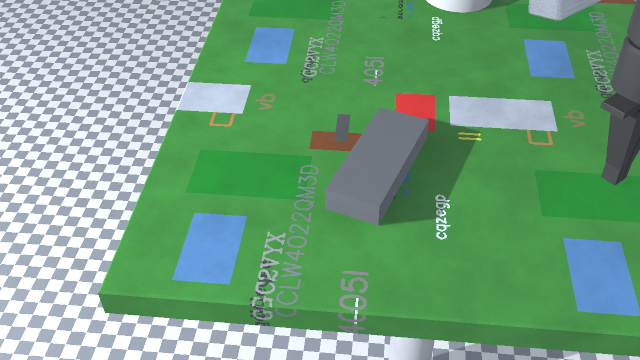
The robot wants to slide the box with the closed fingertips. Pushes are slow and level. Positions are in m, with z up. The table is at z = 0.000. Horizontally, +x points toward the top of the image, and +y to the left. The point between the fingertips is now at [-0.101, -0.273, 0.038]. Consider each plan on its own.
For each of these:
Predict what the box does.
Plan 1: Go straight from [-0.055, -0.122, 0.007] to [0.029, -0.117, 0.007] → It slides, and turns counterclockwise by about 15° (seen from above).
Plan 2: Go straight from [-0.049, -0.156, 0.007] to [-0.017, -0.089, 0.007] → It slides, and turns counterclockwise by about 25° (seen from above).
